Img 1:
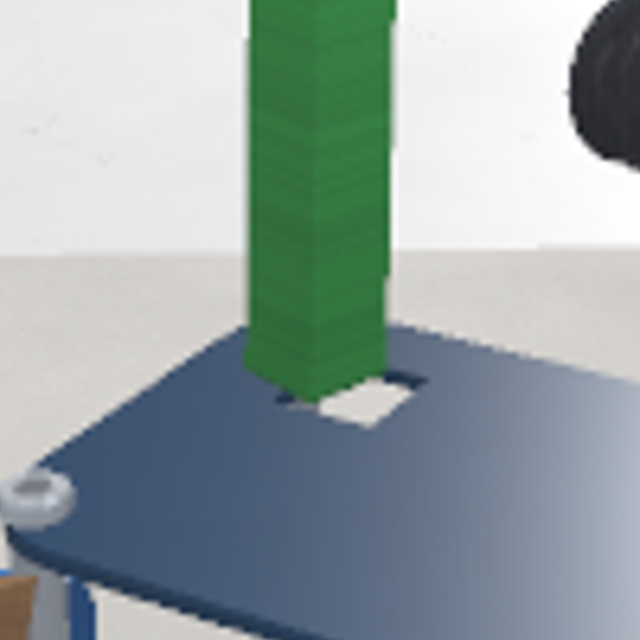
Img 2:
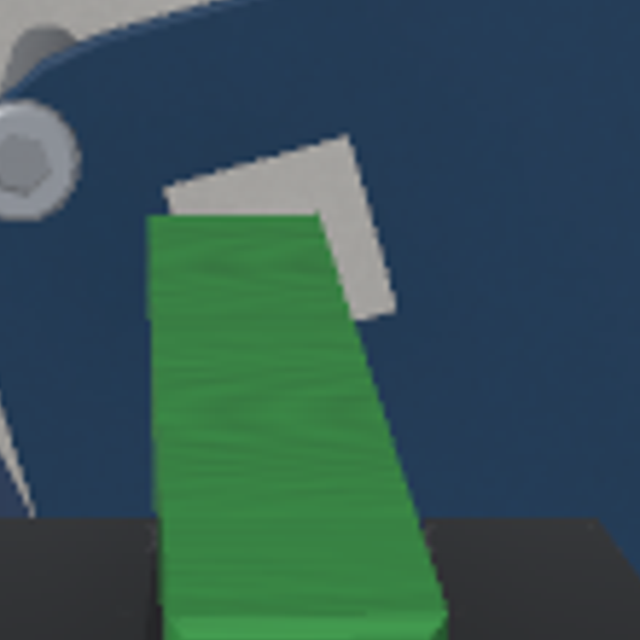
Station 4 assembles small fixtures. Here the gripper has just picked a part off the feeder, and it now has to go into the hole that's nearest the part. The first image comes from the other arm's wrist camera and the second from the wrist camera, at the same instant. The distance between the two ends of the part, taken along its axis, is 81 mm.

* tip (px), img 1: (315, 376)
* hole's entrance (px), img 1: (351, 389)
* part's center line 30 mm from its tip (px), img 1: (320, 86)
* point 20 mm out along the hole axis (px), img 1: (347, 199)
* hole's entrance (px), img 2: (281, 252)
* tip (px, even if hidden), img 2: (234, 296)
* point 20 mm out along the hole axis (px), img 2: (289, 335)
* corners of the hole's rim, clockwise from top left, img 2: (162, 188), (348, 135), (398, 316), (215, 367)
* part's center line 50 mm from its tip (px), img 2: (271, 523)
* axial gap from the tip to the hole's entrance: 1 mm
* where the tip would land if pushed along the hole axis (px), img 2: (234, 290)
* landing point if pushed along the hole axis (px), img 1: (315, 388)
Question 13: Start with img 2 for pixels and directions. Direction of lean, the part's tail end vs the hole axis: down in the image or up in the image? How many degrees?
up, 1.8 deg
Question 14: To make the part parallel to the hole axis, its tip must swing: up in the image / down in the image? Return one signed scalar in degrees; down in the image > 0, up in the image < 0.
-1.8
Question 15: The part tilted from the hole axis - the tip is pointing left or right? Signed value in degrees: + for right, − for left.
-1.4
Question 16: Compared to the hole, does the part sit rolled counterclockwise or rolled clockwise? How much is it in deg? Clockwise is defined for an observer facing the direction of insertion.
clockwise, 15.7 deg
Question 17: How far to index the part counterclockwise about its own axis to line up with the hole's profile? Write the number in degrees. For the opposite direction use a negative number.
15.7
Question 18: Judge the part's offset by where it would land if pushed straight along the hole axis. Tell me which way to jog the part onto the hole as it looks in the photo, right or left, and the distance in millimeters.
Right, 3 millimeters
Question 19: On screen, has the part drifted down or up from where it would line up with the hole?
Down
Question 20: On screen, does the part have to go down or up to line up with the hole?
Up
